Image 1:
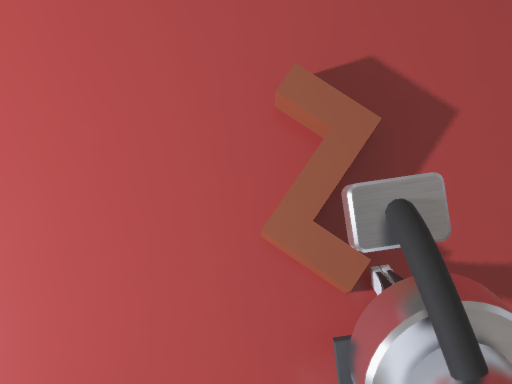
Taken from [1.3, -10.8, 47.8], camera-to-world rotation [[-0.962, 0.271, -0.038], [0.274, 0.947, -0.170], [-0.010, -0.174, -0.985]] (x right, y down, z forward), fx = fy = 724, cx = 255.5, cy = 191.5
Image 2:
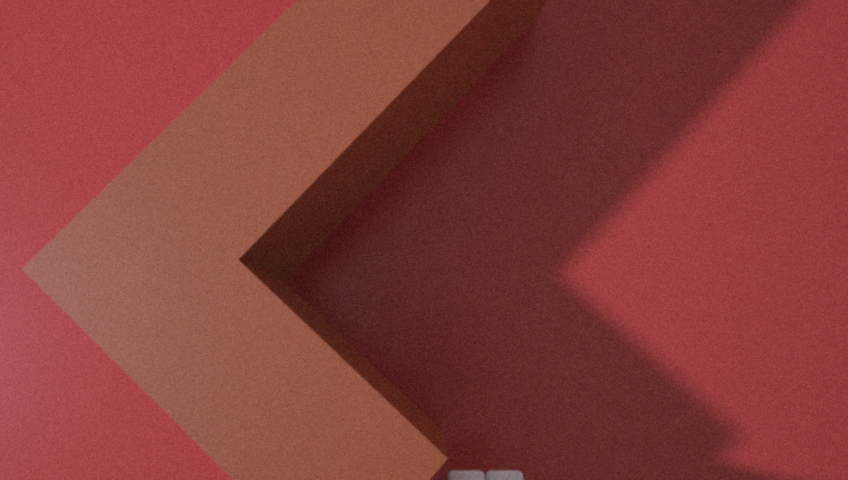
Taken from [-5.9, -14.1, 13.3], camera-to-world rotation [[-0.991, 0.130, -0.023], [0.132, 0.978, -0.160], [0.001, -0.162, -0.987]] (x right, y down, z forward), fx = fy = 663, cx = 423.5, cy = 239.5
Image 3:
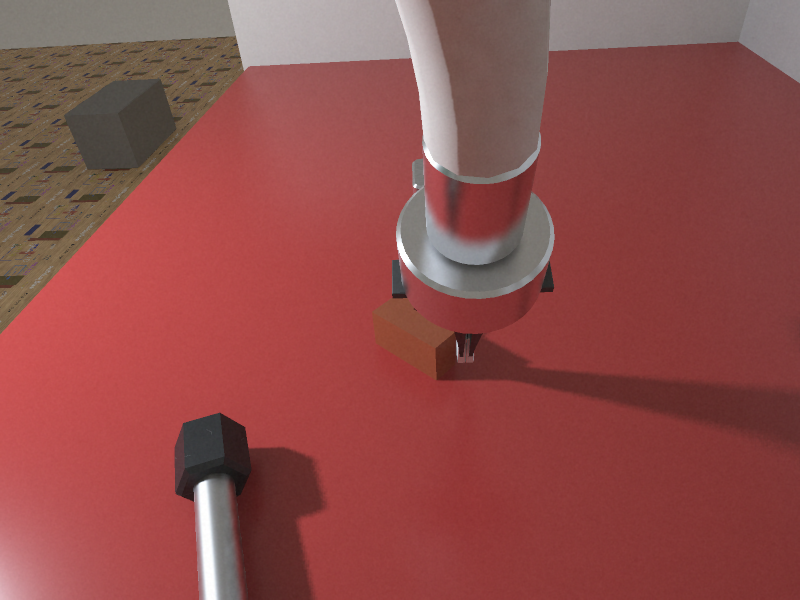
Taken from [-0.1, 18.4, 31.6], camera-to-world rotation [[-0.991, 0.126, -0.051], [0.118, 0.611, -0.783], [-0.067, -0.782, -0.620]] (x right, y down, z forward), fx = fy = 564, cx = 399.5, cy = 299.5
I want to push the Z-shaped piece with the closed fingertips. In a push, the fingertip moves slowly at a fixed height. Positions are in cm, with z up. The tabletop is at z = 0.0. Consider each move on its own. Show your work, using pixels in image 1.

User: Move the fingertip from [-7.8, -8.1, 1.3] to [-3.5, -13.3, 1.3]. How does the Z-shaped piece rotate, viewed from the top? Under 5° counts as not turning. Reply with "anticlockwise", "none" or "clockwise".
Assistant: Center of mass: [320, 178]
Path: [414, 322] to [324, 261]
Looking along the push, its line passes 4.3 cm left of the center of mass.
Pushing on the left turns it clockwise.
Answer: clockwise

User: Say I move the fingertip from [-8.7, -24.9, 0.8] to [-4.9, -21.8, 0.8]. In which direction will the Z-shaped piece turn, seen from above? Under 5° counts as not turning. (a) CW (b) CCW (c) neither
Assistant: Center of mass: [320, 178]
Path: [347, 75] to [307, 133]
Looking along the push, its line passes 2.4 cm right of the center of mass.
Pushing on the right turns it counterclockwise.
Answer: b
